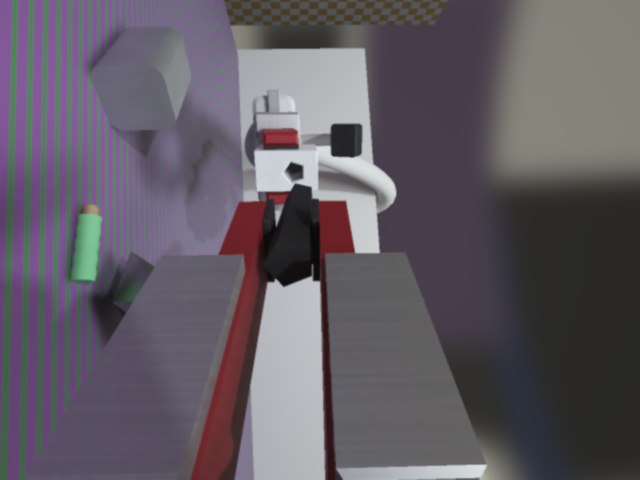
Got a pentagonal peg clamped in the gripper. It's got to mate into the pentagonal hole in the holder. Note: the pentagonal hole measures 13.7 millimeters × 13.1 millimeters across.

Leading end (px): (300, 196)
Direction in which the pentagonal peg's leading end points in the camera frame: [-0.02, -0.29, 0.96]
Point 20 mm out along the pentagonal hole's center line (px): (293, 178)
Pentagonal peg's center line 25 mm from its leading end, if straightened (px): (300, 209)
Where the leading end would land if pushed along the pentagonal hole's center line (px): (300, 172)
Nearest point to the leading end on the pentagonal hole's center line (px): (291, 196)
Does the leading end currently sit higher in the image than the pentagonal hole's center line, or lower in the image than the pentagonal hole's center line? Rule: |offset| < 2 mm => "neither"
neither
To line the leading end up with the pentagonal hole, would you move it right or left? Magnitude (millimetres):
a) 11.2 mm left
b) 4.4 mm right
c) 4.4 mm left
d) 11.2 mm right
c
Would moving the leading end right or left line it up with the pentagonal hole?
Left
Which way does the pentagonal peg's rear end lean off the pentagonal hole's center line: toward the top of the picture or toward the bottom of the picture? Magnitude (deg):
2° up
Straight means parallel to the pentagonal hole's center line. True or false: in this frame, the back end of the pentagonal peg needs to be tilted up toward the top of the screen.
False
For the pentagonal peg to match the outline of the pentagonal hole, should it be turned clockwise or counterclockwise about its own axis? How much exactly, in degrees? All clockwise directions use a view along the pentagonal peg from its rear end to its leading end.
4° clockwise
